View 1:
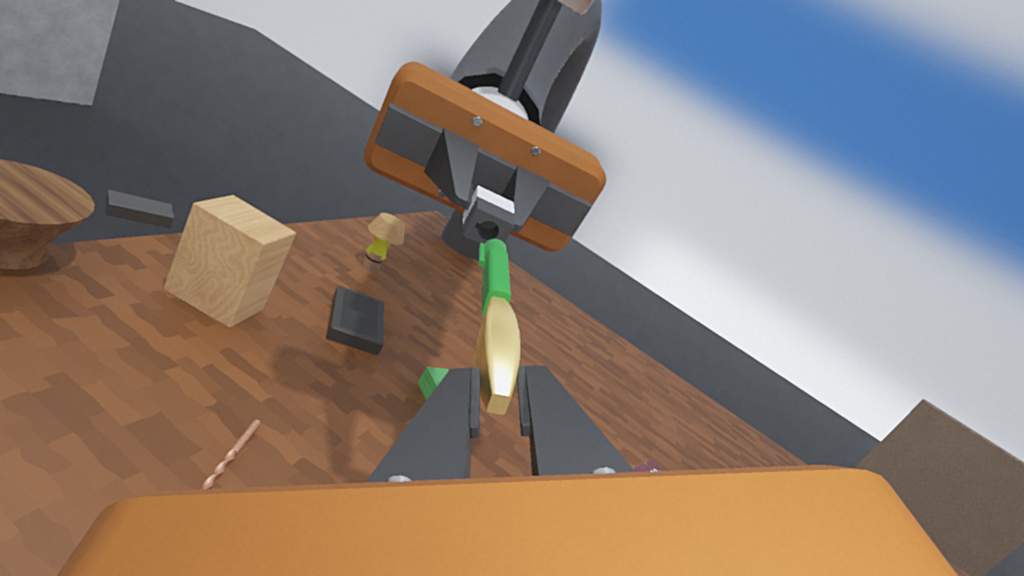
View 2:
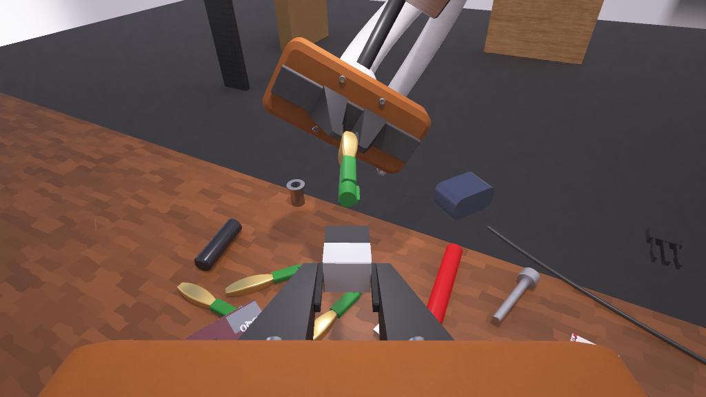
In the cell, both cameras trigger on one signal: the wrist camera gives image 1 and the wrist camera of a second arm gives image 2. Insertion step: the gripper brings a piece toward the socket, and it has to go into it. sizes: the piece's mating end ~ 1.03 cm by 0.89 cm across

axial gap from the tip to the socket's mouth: 25 mm
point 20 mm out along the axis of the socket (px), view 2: (347, 214)
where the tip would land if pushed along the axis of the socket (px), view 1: (493, 220)
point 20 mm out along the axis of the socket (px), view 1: (488, 253)
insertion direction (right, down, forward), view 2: [0.01, 0.51, -0.86]
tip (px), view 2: (347, 199)
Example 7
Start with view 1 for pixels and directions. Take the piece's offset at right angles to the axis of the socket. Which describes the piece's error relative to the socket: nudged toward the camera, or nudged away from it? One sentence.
It's nudged toward the camera.
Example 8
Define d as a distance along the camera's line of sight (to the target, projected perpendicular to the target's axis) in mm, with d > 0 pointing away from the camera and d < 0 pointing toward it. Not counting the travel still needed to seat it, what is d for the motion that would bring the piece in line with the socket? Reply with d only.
5
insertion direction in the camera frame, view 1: [-0.04, -0.53, 0.85]
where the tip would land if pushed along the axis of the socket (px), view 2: (347, 229)
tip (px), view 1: (494, 248)
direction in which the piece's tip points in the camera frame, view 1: [-0.04, -0.53, 0.85]
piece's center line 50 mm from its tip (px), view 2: (347, 156)
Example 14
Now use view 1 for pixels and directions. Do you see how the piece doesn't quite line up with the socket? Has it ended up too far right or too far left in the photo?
It's ended up too far right.
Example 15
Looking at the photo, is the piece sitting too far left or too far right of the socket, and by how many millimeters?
Too far right, 2 mm
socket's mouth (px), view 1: (488, 230)
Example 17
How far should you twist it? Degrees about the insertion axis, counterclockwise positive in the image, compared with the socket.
-12
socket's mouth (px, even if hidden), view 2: (347, 239)
